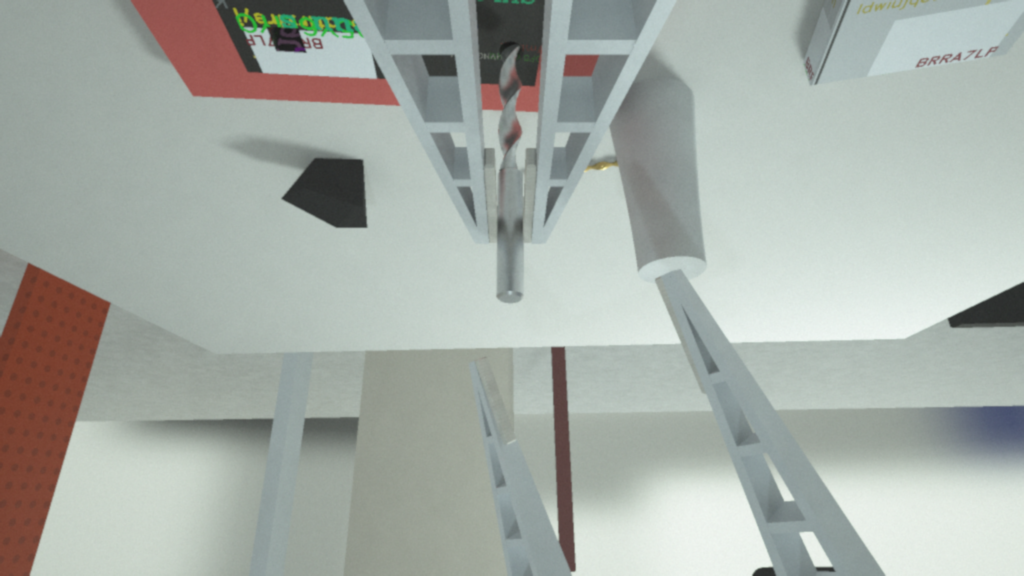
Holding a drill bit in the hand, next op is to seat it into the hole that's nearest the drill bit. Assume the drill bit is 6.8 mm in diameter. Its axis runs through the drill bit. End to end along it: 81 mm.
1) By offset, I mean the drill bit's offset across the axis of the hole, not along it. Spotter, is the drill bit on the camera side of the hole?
Yes
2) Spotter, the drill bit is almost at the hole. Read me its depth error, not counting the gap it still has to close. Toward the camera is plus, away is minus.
+4.8 mm
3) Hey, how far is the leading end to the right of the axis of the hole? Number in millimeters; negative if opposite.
0.0
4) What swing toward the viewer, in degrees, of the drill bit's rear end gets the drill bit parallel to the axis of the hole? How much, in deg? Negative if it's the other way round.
-1.1
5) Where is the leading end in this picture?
[510, 50]
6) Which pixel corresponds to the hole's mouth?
[510, 52]
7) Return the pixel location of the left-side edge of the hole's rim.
[499, 52]
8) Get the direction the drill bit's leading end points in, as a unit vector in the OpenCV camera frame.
[0.00, -0.92, 0.40]
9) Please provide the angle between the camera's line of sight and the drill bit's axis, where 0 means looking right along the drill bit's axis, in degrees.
42.4 degrees
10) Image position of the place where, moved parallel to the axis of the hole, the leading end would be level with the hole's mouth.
[510, 39]
